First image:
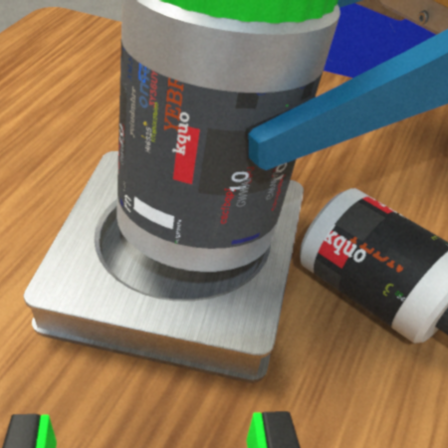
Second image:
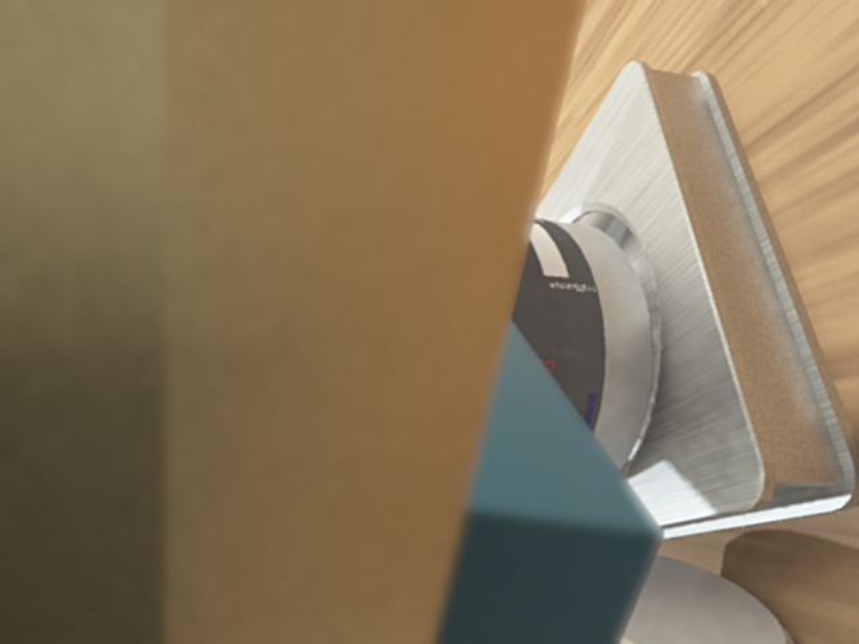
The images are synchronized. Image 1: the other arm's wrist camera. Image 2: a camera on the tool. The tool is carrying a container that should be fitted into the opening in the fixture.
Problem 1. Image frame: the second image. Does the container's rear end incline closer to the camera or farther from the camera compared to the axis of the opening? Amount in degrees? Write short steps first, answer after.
If it were straight, the container would be seen about 64° from end-on
It's seen about 57° from end-on
Its rear end leans 64 - 57 = 7° closer to the camera, so its leading end points farther from the camera
=> 7 degrees closer

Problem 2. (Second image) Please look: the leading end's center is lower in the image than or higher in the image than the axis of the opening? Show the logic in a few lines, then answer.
Leading end at [566, 357], opening at [572, 348]
Gap along the axis ≈ 4.0 mm
Pushed straight in, it lands at [581, 358]
Its miss has a component of 9.8 px down in the image
Scale that way ≈ 3.99 px/mm
Offset = 9.8 / 3.99 = 2.5 mm
=> lower

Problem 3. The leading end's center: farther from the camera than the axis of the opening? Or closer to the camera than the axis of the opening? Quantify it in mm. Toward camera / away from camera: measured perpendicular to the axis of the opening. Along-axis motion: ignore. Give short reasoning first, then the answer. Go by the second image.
The second image: leading end at [566, 357], opening at [572, 348]
The first image: leading end at [195, 223], opening at [182, 234]
Let g be the gap along the axis, d the offset away from the second image's camera, and s the offset downward in the second image
s ≈ 2.4 mm
In the second image it looks 1.3 mm out along the axis: 0.9 g + 0.44 d = 1.3
In the first image it looks 4.7 mm out along the axis: 0.75 g - 0.53 d - 0.41 s = 4.7
Solving: g = 4.0 mm, d = -5.1 mm
=> 5.1 mm closer

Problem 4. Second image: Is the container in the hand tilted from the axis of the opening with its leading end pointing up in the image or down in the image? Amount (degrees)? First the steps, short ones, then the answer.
Leading end at [566, 357]
10 mm back along its center line: [529, 356]
If it were straight, that would be at [527, 355]
The difference has a component of 0.6 px down in the image
At about 4.17 px/mm, that's 0.6 / 4.17 = 0.1 mm
Its rear end leans asin(0.1 / 10) = 1° that way, so its leading end points up in the image
=> 1 degree up
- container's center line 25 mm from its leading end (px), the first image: [203, 168]
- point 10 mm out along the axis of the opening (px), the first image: [183, 215]
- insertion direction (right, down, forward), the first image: [-0.01, 0.58, 0.81]
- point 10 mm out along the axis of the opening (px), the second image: [535, 346]
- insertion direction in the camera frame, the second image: [0.98, 0.06, 0.20]
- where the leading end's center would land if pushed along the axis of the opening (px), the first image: [194, 230]
